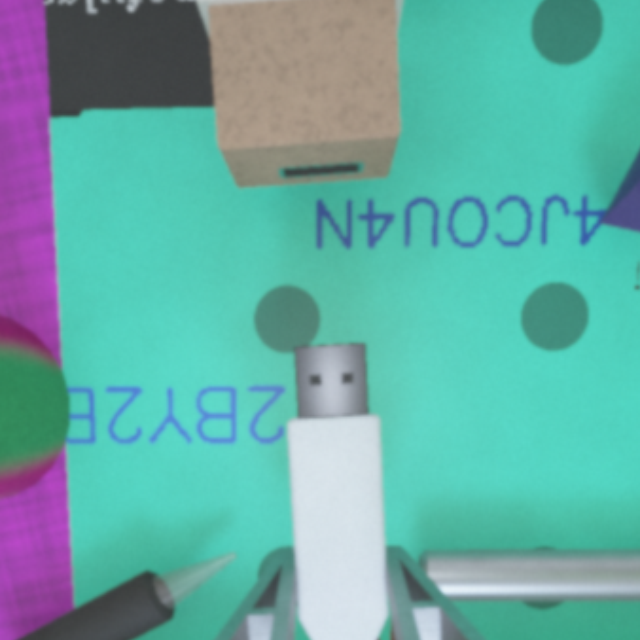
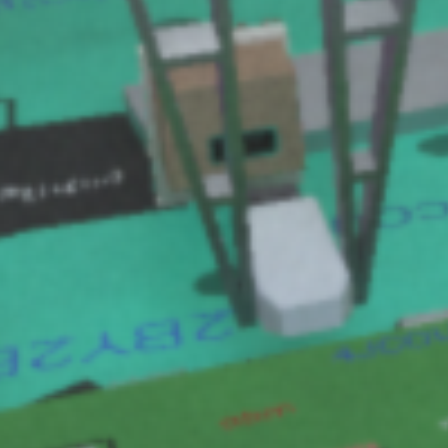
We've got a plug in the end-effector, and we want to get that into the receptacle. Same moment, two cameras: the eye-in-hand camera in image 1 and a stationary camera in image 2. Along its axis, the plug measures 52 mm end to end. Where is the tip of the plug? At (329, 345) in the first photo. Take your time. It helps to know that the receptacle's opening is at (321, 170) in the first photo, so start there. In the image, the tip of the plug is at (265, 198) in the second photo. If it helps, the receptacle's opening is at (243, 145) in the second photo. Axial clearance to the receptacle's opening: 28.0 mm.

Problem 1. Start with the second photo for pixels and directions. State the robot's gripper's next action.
It's lined up and straight, so push it straight in.
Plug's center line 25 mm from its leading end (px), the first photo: (337, 492)
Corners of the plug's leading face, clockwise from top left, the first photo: (293, 346), (366, 342), (364, 343), (294, 347)
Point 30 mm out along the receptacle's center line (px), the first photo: (330, 357)
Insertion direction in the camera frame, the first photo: [-0.06, -0.99, -0.14]
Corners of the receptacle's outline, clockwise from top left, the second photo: (211, 139), (274, 129), (276, 151), (213, 161)
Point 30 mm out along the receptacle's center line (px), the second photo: (266, 202)
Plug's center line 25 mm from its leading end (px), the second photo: (286, 251)
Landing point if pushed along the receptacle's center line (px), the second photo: (243, 144)
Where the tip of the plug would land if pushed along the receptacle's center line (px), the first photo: (321, 169)
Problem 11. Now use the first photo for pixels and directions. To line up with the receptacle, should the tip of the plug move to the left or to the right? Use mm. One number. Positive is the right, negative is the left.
0.0
